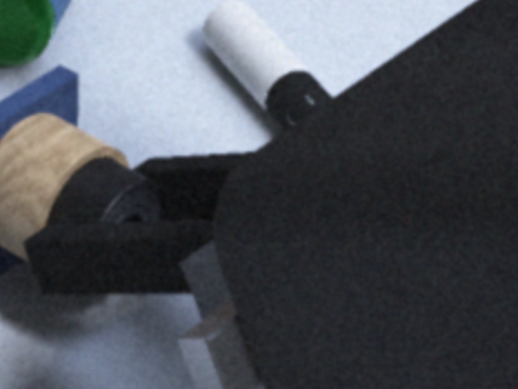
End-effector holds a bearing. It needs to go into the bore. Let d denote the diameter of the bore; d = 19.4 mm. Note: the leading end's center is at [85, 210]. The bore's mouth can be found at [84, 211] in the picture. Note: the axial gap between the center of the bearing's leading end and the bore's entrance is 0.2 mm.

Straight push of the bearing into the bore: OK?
Yes. It's lined up and straight, so push it straight in.
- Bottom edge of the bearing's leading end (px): [57, 261]
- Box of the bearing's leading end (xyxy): [46, 157, 123, 263]
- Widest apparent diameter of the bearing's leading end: 116 px
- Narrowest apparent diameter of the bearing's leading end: 60 px
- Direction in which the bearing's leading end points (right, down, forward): [-0.77, -0.38, 0.51]
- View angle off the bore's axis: 59°
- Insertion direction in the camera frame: [-0.77, -0.38, 0.51]
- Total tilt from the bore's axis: 0°
